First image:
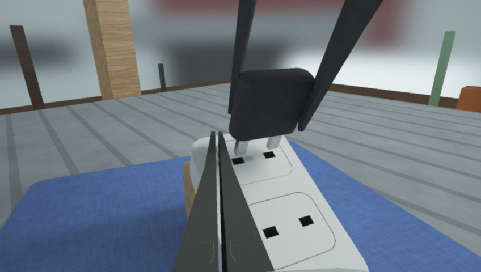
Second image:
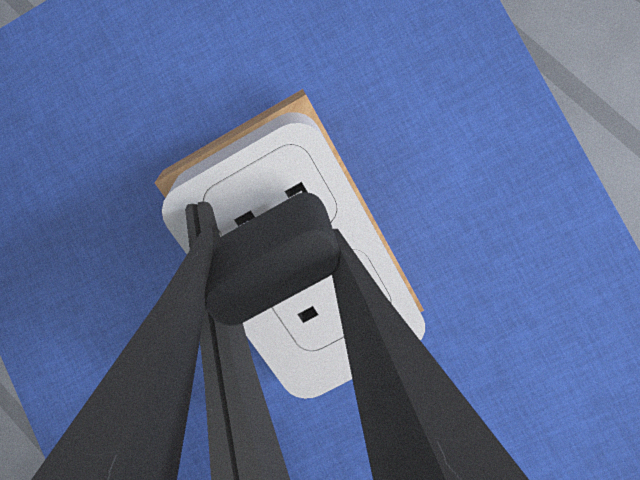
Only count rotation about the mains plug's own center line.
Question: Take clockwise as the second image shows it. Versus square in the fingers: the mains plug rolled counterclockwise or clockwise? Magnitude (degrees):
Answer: Counterclockwise, 31°
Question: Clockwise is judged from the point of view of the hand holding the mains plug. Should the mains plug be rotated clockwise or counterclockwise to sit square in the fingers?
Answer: Clockwise
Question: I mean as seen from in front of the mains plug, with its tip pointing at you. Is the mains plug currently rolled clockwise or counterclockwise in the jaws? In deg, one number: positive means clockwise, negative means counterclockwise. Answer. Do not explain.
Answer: 31
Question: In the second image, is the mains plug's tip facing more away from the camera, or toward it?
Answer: Away
